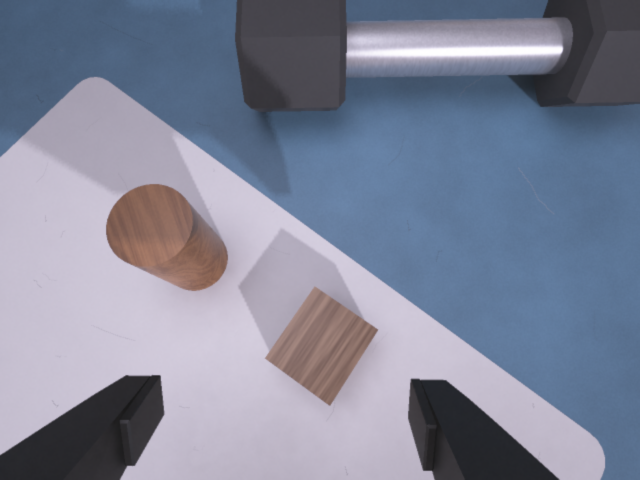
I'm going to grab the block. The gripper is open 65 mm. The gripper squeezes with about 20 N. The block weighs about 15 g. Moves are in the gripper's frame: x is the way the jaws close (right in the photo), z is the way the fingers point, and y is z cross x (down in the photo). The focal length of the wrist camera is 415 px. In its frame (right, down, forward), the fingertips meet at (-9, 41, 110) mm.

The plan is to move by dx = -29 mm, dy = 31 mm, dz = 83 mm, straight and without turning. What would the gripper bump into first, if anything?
The block

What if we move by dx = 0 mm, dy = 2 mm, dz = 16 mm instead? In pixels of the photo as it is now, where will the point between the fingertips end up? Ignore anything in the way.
(290, 369)
